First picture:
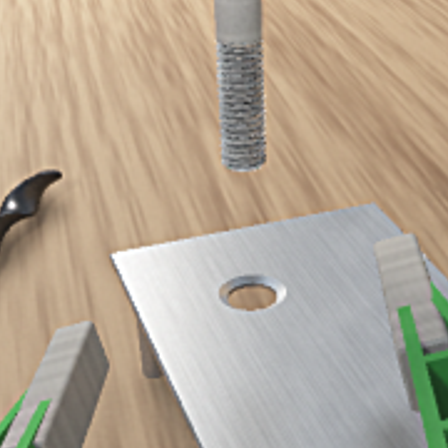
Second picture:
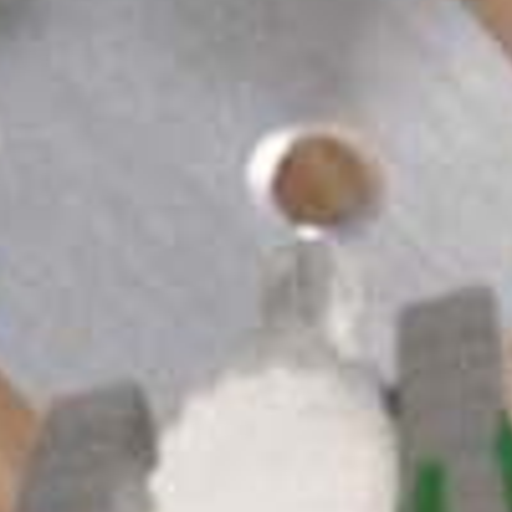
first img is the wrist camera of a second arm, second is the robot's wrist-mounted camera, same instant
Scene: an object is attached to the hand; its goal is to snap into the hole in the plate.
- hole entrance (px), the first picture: [252, 292]
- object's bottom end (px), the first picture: [243, 162]
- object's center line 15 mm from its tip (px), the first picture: [240, 81]
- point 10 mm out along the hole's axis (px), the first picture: [250, 245]
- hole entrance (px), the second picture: [317, 186]
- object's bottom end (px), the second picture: [312, 277]
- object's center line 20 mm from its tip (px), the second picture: [302, 365]
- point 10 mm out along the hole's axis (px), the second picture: [314, 219]
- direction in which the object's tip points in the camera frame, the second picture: [0.01, -0.40, 0.92]
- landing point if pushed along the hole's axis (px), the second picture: [321, 180]
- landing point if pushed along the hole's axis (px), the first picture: [249, 293]
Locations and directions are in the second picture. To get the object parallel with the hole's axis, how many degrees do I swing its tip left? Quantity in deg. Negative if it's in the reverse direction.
0
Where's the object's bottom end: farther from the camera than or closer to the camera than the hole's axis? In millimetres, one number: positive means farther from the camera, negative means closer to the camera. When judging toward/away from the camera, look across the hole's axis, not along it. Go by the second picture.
-1
